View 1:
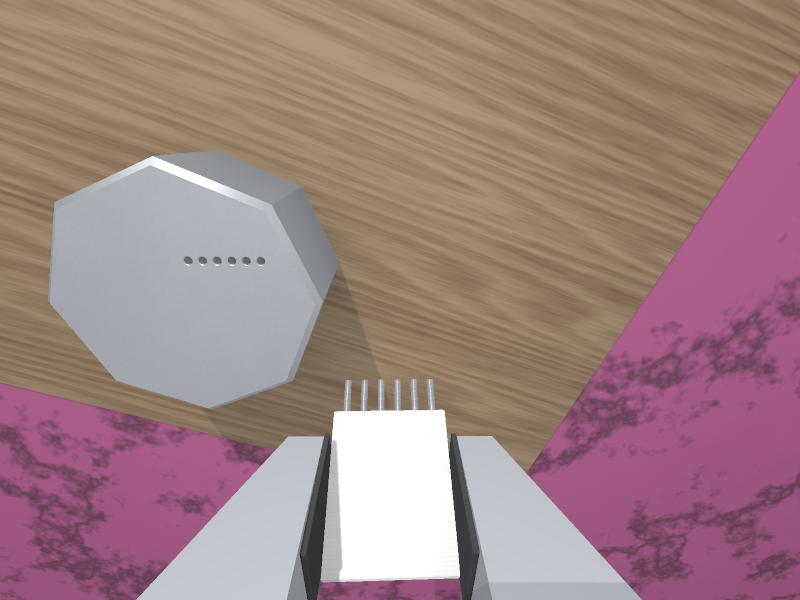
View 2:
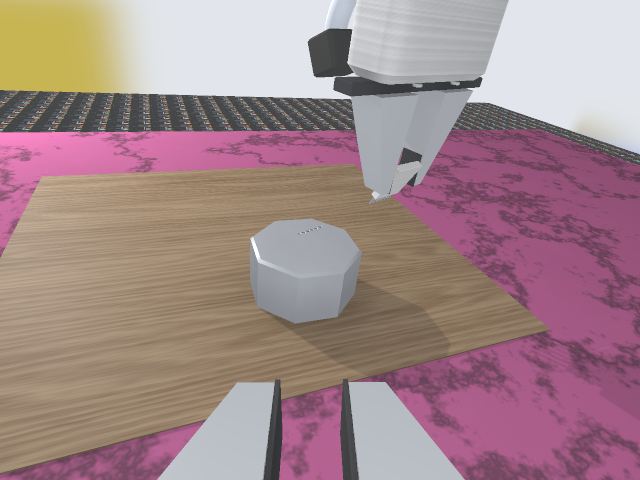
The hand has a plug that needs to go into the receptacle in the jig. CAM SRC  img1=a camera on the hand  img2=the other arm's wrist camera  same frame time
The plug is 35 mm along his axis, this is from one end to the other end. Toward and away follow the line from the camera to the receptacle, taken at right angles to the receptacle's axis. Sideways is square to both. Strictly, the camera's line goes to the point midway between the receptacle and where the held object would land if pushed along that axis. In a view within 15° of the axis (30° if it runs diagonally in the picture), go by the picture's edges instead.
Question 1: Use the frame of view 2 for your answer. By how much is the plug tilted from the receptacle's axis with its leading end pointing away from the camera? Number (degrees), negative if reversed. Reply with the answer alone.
21

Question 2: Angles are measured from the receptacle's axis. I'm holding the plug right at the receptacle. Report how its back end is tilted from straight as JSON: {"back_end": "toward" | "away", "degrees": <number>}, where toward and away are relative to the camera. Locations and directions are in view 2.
{"back_end": "toward", "degrees": 21}

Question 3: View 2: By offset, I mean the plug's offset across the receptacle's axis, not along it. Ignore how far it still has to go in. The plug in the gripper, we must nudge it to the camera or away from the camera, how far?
To the camera, 16 mm.

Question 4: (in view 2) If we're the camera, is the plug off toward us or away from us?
away from us

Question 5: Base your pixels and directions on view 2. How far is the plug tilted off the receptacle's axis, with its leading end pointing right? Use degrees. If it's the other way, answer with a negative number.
-22

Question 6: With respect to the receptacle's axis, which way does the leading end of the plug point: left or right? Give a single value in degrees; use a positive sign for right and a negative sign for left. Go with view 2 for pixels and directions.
-22

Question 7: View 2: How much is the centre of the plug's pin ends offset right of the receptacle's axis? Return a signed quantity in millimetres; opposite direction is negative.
42

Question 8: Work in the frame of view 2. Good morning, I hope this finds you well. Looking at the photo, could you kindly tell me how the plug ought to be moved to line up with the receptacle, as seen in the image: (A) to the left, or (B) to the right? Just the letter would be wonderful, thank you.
A

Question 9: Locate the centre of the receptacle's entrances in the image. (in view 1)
[224, 261]

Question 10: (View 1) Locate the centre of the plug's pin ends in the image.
[389, 380]

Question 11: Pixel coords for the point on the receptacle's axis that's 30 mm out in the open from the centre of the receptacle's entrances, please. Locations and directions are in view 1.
[152, 315]

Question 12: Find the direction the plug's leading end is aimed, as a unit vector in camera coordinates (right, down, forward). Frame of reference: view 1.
[-0.02, -0.81, 0.59]

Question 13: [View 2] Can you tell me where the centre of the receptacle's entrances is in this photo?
[309, 230]

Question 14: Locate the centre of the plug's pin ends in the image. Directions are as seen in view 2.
[378, 200]

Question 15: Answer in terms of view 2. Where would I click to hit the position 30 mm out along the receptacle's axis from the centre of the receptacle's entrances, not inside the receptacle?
[313, 188]

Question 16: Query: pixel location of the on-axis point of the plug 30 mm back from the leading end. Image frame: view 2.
[405, 170]

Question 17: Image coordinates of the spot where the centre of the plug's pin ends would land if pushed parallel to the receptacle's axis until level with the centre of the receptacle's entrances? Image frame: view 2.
[373, 227]

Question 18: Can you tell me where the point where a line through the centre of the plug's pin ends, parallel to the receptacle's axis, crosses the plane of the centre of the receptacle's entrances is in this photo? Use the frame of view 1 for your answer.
[389, 334]
